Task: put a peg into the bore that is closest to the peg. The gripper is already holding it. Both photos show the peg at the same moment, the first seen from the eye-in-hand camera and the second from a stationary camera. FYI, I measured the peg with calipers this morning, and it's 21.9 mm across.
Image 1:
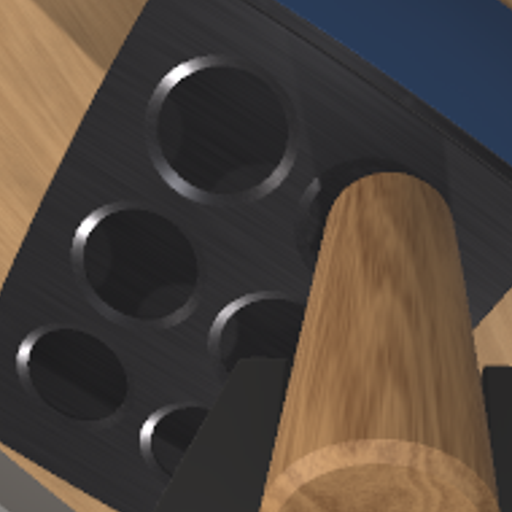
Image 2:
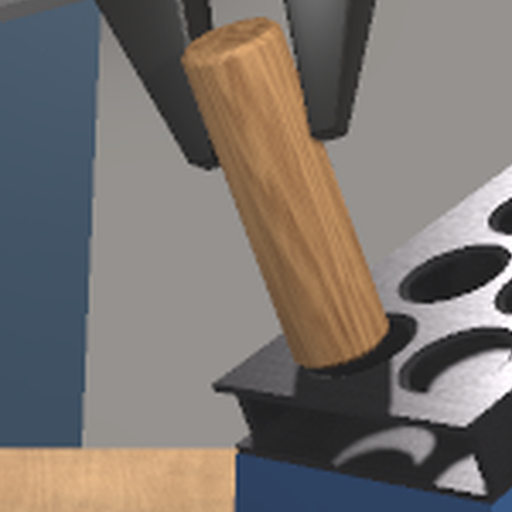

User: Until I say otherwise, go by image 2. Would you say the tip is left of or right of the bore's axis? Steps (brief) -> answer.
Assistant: Tip at (342, 345), bore at (359, 344)
Gap along the axis ≈ 1.1 mm
Pushed straight in, it lands at (344, 350)
Its miss has a component of 16.1 px left
Scale that way ≈ 4.66 px/mm
Offset = 16.1 / 4.66 = 3.5 mm
Answer: Left

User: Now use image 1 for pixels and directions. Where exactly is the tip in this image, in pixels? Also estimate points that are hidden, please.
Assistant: (390, 230)

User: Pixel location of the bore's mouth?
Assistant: (370, 231)

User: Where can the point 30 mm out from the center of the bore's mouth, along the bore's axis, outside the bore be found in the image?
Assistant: (363, 312)

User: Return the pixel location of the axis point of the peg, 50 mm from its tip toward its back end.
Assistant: (385, 393)

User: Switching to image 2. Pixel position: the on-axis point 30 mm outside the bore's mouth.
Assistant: (314, 222)

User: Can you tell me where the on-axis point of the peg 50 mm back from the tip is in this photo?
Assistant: (267, 140)

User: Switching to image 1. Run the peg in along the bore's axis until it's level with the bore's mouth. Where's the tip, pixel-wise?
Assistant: (390, 228)
